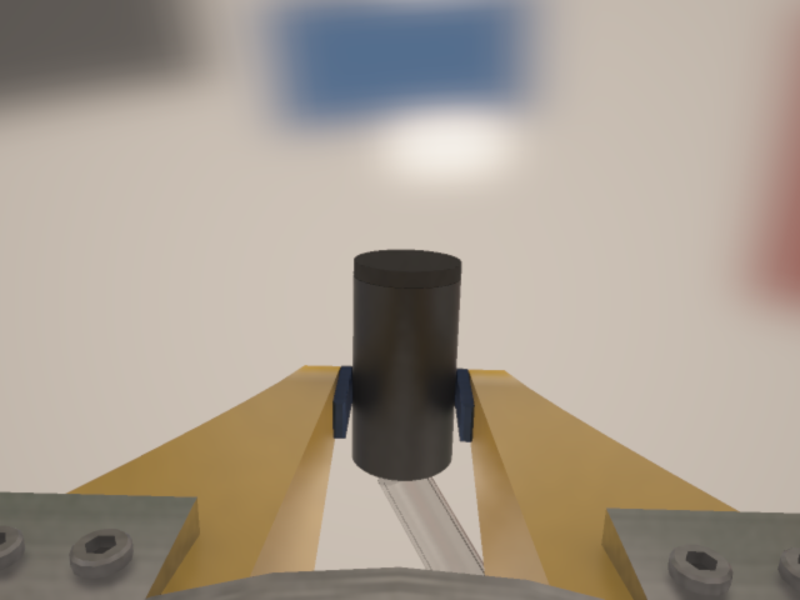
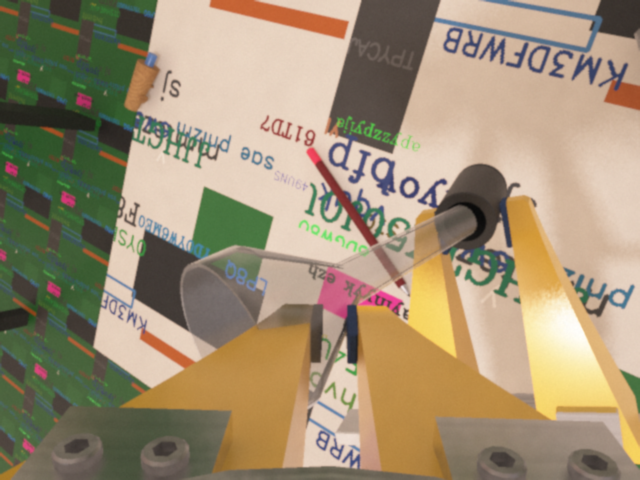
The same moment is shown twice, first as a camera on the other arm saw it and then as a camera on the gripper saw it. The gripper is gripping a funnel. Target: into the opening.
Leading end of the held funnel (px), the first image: [399, 469]
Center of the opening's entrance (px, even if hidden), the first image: [401, 456]
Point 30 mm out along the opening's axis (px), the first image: [397, 596]
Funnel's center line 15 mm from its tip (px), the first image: [435, 532]
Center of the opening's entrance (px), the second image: [464, 221]
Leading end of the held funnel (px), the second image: [463, 220]
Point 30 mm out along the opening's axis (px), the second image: [447, 259]
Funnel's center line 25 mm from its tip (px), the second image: [405, 251]
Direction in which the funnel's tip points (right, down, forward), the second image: [0.76, -0.36, 0.54]
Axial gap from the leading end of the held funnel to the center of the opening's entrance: 3.6 mm
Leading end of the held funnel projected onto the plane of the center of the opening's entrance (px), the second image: [465, 216]
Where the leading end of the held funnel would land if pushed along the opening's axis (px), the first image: [399, 452]
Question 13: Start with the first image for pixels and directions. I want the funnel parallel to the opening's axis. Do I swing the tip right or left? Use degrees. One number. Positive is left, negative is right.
-29
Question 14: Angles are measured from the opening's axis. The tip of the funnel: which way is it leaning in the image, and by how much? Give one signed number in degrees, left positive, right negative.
29°
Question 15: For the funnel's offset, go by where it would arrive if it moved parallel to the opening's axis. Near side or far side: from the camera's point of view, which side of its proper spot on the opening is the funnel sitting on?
Far side
